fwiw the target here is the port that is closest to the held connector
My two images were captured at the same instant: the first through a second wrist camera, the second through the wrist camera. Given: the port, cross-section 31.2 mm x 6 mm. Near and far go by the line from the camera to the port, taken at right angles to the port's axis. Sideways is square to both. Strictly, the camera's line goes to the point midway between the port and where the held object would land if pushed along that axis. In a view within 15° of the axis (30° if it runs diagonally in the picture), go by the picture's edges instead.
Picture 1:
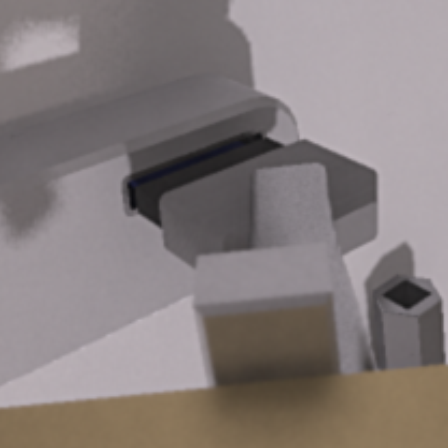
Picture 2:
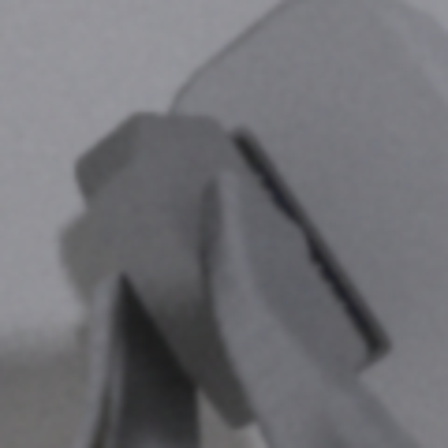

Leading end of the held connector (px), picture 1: [205, 173]
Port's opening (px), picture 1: [198, 169]
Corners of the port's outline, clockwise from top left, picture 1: [126, 181], [261, 131], [263, 158], [130, 211]
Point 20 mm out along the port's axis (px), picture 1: [264, 205]
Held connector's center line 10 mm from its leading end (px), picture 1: [237, 190]
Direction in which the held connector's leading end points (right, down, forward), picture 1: [-0.62, -0.25, 0.74]
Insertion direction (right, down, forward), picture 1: [-0.62, -0.25, 0.75]
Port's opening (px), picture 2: [292, 250]
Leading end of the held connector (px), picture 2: [286, 251]
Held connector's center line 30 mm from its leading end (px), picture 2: [182, 267]
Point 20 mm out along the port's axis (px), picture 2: [228, 260]
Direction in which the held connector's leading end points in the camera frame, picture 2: [0.46, 0.06, 0.89]
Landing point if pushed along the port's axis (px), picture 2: [292, 250]
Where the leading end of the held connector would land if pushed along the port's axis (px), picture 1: [198, 169]
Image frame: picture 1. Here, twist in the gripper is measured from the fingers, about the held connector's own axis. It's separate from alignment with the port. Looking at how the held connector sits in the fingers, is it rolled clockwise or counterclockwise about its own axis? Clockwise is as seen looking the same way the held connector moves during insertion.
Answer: Clockwise
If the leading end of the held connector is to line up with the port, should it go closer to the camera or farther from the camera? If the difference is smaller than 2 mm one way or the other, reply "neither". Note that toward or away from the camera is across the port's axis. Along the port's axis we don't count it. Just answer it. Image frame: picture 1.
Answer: neither
